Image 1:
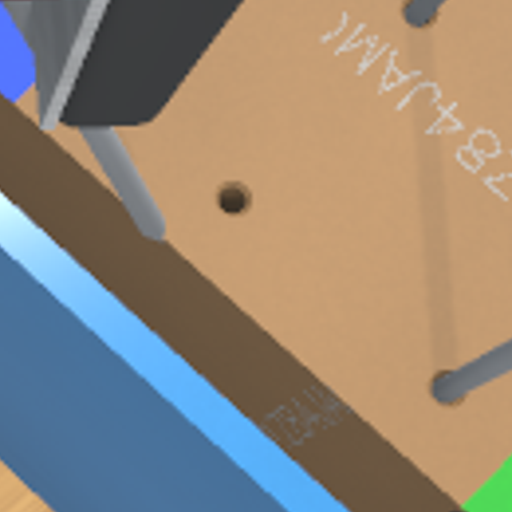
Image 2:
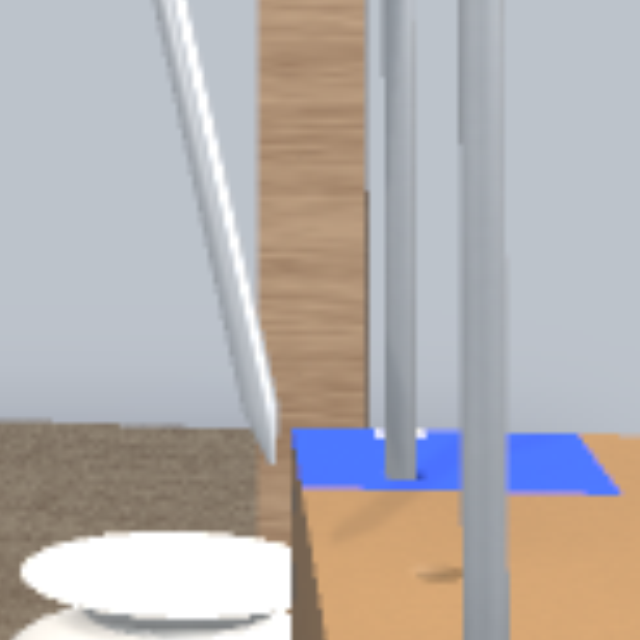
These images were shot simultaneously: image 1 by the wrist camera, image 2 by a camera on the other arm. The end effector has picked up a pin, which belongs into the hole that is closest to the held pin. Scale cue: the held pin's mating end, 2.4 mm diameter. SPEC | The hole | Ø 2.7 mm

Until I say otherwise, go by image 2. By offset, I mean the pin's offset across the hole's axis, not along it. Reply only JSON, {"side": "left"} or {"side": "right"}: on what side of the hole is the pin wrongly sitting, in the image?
{"side": "left"}
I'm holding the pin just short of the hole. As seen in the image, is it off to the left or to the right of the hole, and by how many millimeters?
To the left, 10.4 mm
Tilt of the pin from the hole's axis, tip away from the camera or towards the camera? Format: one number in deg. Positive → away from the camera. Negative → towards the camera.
-21
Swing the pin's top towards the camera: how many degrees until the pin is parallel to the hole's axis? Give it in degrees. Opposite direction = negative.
21
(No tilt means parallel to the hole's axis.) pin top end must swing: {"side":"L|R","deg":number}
{"side":"R","deg":13}
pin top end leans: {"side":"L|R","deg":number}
{"side":"L","deg":13}
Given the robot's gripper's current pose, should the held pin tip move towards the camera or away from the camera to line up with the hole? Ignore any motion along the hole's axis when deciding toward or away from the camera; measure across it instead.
Towards
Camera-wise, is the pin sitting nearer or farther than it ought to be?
farther
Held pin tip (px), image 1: [161, 240]
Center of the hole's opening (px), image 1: [233, 198]
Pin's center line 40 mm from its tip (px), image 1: [42, 36]
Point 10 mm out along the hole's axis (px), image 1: [261, 163]
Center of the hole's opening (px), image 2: [436, 572]
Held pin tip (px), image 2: [272, 464]
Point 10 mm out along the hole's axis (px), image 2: [435, 414]
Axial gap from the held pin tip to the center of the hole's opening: 6.2 mm
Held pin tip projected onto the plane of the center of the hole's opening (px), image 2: [273, 560]
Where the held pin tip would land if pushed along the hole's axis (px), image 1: [147, 259]
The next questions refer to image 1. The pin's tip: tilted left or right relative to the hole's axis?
Right
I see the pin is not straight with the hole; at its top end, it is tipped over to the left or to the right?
It is tipped to the left.
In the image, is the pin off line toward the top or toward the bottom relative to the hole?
Toward the bottom
